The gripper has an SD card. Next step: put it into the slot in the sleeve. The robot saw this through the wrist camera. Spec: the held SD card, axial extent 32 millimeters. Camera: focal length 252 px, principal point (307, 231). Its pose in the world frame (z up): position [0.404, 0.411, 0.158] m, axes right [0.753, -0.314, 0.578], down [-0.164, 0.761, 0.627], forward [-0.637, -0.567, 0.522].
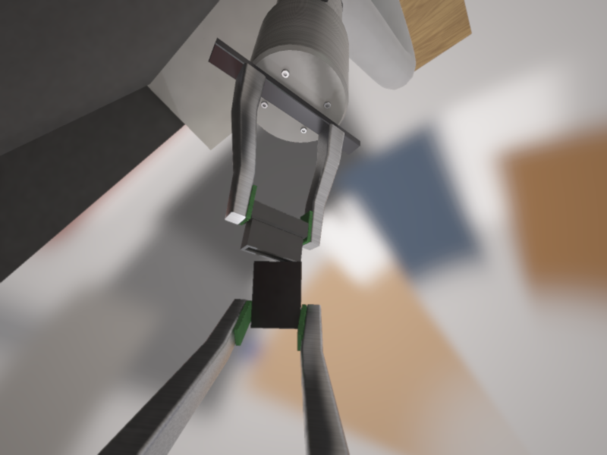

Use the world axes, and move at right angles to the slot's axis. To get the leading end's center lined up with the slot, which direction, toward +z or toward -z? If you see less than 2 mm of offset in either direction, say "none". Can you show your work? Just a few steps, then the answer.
Move to the right ≈ -3.5 mm, along [0.64, -0.26, 0.72]
Move away from the viewer ≈ -1.6 mm, along [-0.76, -0.12, 0.64]
z: -3.5 × 0.72 + -1.6 × 0.64 = -3.5 mm
Final answer: -z
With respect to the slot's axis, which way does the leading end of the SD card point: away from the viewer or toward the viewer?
Toward
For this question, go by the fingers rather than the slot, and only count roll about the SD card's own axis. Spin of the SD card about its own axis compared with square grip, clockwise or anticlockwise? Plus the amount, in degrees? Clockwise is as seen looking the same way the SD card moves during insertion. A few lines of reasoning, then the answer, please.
Across its leading end, its midline runs from (254, 260) to (301, 261)
Square in the fingers, that would run from (254, 261) to (301, 261)
So it's rolled about 1° clockwise
Final answer: Clockwise, 1°
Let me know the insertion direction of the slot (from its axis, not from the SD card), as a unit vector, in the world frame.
[-0.08, -0.96, -0.28]
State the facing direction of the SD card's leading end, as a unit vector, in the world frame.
[0.06, -0.85, -0.52]
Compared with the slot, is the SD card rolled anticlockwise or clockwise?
Anticlockwise
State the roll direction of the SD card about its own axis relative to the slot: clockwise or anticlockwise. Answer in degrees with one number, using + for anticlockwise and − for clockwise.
+38
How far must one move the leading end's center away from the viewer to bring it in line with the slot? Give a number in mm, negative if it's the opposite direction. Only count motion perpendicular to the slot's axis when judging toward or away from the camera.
-1.6
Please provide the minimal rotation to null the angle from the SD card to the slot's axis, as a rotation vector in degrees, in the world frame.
[-15, 4, -8]
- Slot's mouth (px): (271, 256)
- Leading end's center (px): (278, 261)
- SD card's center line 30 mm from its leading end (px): (275, 324)
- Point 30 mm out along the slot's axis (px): (261, 319)
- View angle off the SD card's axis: 87°
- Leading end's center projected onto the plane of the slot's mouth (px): (278, 258)
